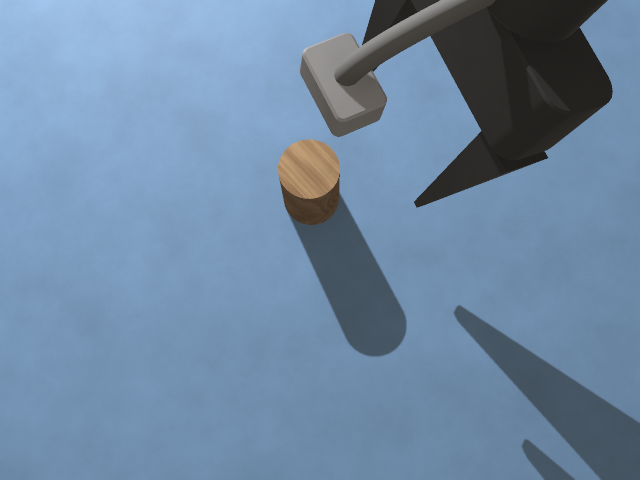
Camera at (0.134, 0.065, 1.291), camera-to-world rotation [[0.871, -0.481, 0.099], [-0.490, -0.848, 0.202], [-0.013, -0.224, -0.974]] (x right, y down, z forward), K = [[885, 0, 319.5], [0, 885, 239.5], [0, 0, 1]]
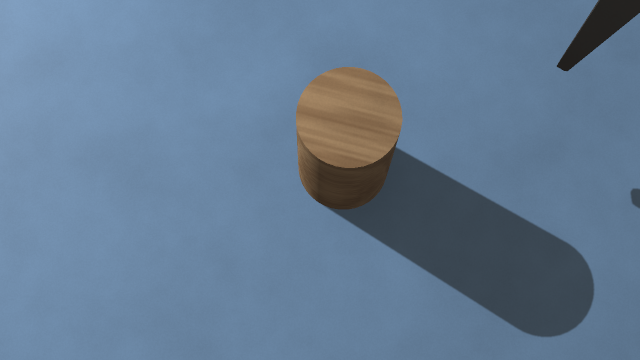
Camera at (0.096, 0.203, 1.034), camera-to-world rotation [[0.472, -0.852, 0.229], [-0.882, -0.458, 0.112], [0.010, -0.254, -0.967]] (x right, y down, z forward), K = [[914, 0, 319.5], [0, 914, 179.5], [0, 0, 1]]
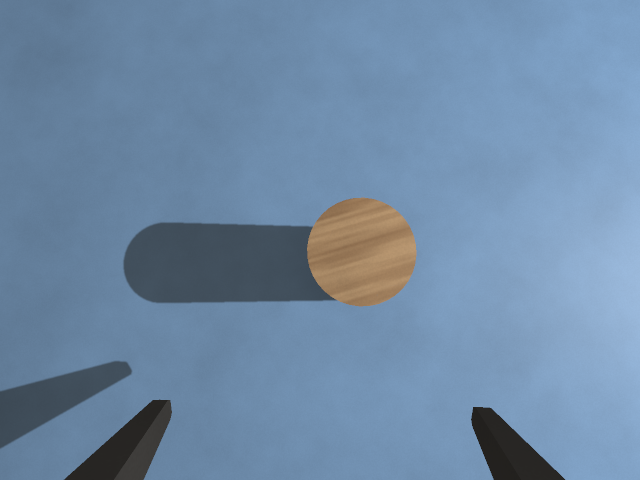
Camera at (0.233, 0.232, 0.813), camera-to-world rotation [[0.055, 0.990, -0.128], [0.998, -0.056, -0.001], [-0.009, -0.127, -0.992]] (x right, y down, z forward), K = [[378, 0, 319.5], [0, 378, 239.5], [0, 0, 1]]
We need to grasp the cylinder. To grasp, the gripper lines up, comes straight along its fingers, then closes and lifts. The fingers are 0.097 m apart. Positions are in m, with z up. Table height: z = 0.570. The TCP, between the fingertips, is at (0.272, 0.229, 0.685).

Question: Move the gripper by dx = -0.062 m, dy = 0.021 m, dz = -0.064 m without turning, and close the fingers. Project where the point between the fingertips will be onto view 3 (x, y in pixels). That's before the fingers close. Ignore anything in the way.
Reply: (355, 241)

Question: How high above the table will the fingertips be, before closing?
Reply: 0.051 m

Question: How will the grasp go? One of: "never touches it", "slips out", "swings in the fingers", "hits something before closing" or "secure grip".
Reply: secure grip

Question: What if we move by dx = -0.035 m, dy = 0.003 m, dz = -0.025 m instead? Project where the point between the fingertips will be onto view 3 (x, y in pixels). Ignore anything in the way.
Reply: (323, 297)

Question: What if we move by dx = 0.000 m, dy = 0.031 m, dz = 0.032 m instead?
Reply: (448, 444)
